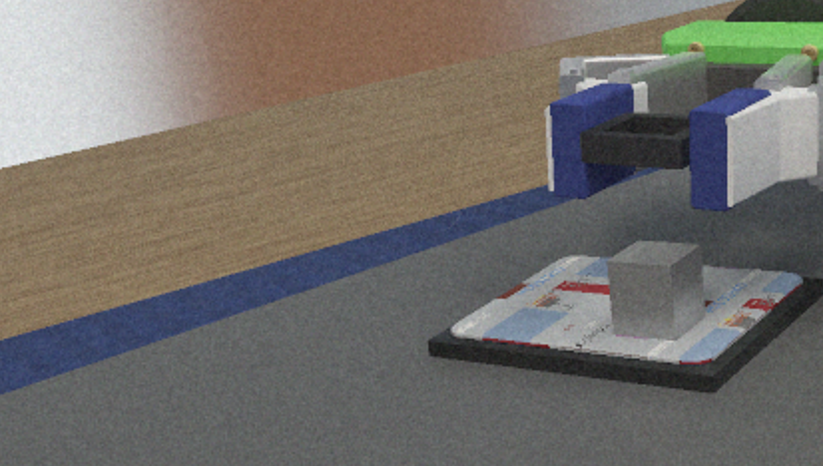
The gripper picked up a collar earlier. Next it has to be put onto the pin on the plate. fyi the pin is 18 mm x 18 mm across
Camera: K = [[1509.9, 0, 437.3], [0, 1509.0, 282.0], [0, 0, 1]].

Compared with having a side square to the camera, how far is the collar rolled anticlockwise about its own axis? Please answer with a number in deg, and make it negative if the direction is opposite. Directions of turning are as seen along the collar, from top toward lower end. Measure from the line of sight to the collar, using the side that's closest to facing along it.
-26
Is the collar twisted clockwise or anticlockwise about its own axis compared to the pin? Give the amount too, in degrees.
anticlockwise, 1°
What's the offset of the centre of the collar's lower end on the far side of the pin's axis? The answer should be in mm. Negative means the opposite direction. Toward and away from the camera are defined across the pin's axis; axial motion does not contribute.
0
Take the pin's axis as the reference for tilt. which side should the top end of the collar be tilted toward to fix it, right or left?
left
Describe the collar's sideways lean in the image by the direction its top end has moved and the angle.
Right, 3°
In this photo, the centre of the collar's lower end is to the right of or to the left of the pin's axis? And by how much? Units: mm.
right, 2 mm
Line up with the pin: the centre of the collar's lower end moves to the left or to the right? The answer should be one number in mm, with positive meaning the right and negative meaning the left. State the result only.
-2
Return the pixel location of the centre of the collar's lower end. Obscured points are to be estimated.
(654, 154)
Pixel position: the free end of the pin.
(654, 252)
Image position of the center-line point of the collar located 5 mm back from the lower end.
(653, 134)
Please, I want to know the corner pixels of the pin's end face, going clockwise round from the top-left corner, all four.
(606, 260), (638, 240), (700, 244), (670, 266)
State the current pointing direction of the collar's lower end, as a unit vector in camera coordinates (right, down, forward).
[0.07, 0.95, 0.30]
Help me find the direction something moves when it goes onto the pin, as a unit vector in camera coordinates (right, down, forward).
[0.12, 0.94, 0.31]
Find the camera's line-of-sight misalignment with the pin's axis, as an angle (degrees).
73°
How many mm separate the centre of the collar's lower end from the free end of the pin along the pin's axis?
26 mm
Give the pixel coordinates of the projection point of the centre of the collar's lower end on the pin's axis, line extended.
(646, 155)
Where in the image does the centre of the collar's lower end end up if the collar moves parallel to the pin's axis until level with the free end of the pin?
(661, 251)
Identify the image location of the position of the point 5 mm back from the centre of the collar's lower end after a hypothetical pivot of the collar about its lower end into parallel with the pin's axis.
(652, 134)
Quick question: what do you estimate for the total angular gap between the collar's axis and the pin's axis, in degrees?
3°
